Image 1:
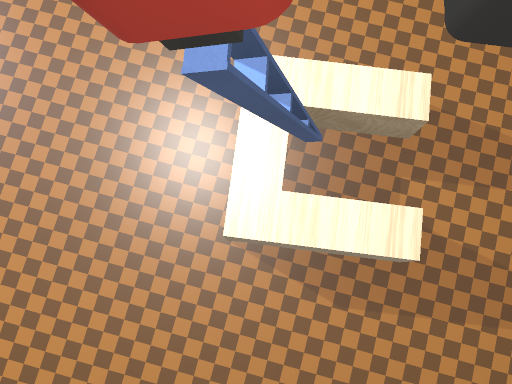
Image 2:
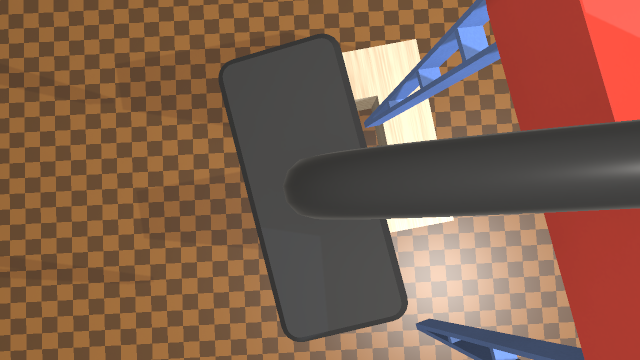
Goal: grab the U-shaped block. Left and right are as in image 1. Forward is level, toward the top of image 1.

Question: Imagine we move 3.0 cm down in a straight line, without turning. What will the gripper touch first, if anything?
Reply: Nothing
